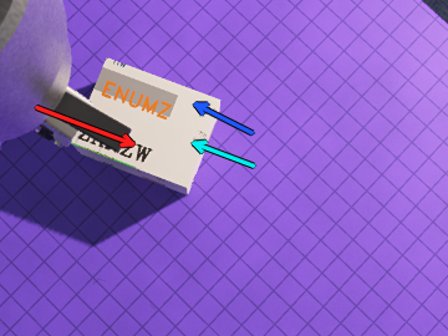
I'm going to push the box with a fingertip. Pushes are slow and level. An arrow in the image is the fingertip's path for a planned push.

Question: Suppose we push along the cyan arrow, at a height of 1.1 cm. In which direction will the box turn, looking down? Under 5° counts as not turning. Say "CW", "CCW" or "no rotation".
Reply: no rotation
